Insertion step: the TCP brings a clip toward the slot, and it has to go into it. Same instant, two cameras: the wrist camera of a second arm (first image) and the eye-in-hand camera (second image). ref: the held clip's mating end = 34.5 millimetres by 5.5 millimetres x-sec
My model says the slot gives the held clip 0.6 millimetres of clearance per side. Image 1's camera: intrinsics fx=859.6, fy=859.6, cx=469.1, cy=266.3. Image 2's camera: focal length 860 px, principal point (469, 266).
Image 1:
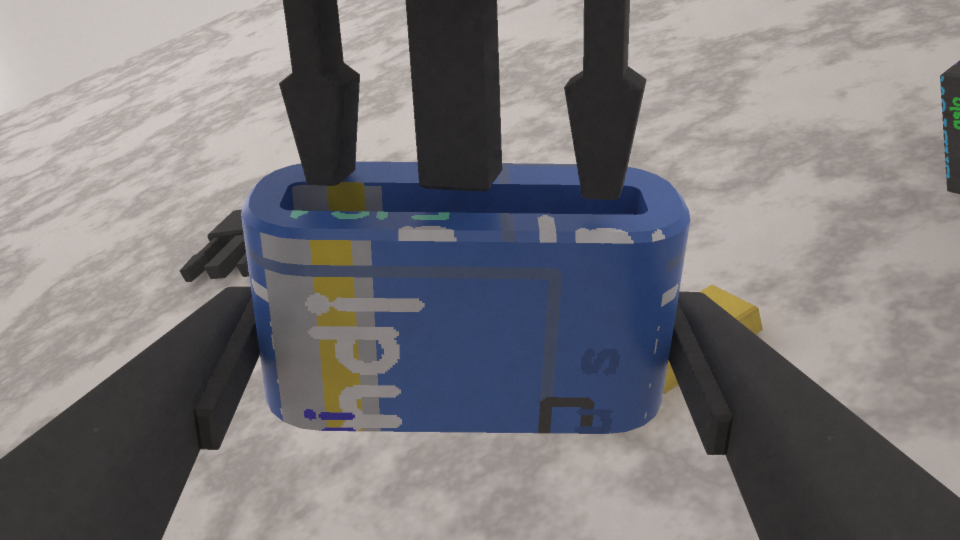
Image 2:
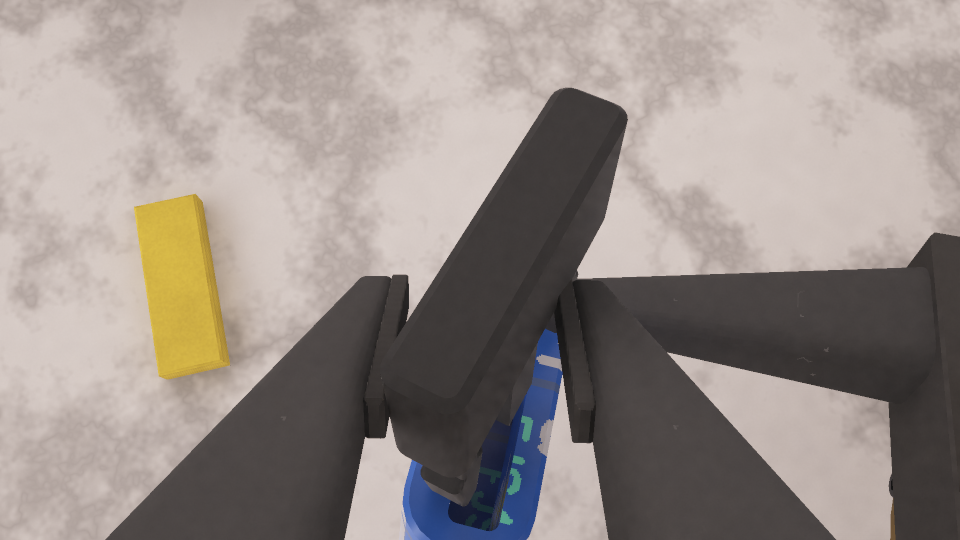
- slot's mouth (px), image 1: (464, 197)
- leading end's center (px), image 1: (461, 182)
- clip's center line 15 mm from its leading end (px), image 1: (453, 25)
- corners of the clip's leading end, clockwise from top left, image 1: (304, 184), (326, 167), (625, 180), (618, 200)
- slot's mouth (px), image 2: (500, 400)
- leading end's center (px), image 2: (502, 397)
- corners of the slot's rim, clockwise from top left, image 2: (502, 287), (546, 298), (497, 533), (445, 520)
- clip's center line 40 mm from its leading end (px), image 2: (514, 234)
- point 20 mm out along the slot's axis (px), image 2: (521, 329)
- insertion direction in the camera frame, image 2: [-0.09, 0.55, 0.83]
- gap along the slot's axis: 2 mm
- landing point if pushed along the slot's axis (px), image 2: (500, 402)
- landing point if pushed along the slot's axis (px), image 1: (461, 197)
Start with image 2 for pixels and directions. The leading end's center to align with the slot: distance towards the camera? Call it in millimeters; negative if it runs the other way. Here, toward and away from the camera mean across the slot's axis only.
0
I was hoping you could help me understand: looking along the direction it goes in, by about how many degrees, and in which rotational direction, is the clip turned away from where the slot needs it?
15° clockwise
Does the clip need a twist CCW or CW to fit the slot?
It needs a 15° twist CCW.
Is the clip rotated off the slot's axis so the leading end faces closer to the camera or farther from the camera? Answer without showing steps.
farther
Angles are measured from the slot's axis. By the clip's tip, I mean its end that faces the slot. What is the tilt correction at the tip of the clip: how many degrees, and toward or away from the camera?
4° toward the camera
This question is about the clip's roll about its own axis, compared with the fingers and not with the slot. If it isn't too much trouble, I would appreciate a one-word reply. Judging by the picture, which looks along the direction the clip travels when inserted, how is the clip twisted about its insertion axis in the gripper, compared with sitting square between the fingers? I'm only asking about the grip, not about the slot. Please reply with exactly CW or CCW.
CW
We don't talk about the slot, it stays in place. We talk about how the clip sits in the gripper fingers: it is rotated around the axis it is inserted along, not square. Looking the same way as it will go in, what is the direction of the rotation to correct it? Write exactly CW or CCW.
CCW
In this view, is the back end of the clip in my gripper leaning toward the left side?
Yes
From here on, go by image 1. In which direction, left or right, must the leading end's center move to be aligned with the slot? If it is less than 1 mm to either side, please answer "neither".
neither
